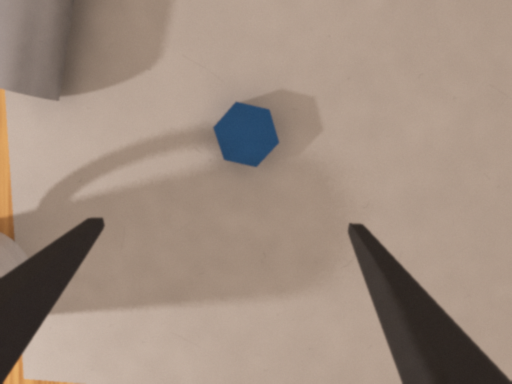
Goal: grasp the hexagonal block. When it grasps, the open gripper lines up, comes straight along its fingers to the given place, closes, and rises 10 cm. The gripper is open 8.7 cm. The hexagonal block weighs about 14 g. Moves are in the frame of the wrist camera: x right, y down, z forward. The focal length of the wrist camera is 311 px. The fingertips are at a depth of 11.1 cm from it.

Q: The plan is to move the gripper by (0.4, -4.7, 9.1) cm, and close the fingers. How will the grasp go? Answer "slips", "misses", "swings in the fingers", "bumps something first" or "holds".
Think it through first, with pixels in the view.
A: Open fingertips: (179, 135) and (313, 138)
Their height above the table: 0.8 cm
Way in: clear.
The fingers overlap it by 0.5 cm from their tips.
Width at the pads: 4.0 cm
Once gripped, the pads press on it about 10° from head-on.
Weight: about 14 g
Center of mass: (246, 134)
The pads can hold that.
Answer: holds
